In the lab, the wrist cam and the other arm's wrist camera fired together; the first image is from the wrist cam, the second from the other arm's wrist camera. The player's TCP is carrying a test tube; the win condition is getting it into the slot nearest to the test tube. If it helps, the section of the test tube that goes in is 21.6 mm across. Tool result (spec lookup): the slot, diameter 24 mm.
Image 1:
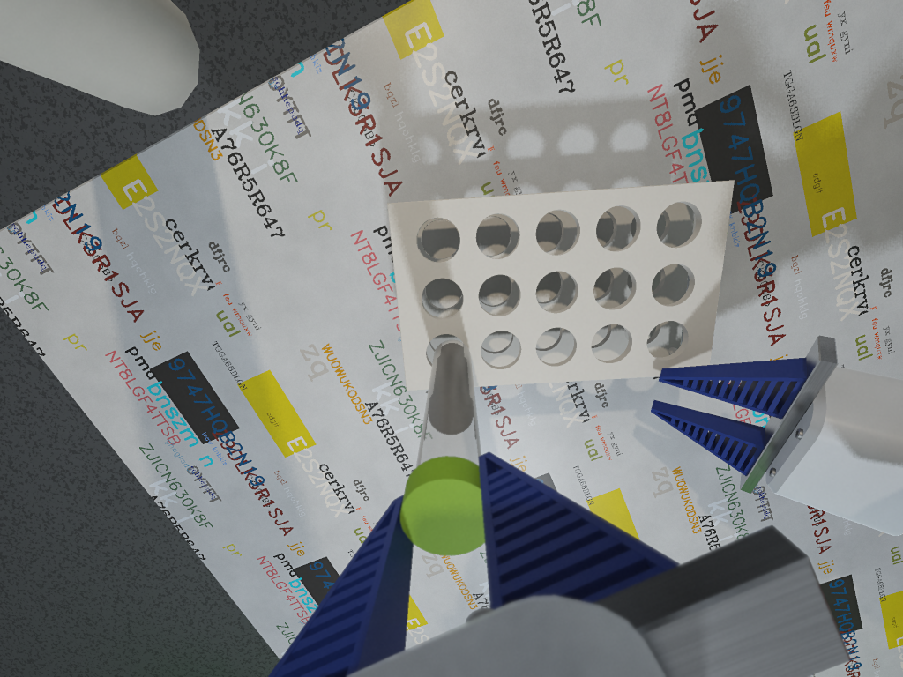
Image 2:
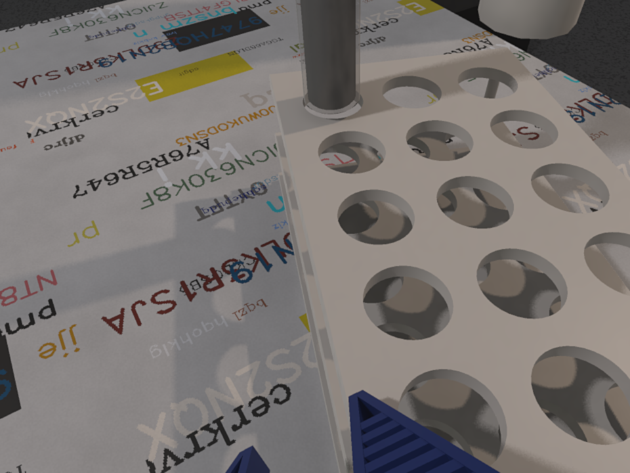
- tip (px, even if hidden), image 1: [452, 356]
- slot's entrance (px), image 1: [446, 353]
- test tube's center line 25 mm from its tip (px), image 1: [451, 373]
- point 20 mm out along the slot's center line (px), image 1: [445, 365]
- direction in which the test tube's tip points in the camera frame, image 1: [0.01, -0.31, 0.95]
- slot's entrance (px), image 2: [332, 101]
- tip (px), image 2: [331, 99]
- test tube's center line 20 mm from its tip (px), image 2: [329, 50]
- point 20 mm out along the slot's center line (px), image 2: [333, 53]
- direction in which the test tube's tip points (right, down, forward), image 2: [0.06, 0.67, 0.74]
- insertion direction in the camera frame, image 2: [0.02, 0.67, 0.74]
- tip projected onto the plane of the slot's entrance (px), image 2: [331, 106]
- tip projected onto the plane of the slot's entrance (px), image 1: [452, 355]

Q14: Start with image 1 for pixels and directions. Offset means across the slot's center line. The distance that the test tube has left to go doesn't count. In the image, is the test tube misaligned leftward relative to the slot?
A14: No

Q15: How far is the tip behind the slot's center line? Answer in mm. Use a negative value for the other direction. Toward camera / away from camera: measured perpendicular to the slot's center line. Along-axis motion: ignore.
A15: 0.8

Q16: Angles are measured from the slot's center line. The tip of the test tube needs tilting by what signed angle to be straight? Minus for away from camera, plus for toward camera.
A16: -2°

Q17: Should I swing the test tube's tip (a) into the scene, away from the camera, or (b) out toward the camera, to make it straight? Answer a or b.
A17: a

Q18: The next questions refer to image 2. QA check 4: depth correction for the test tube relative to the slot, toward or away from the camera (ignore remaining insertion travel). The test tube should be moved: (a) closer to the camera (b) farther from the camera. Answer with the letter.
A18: b

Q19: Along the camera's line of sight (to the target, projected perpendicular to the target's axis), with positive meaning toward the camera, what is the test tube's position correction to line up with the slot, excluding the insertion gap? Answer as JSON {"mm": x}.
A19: {"mm": -3.7}
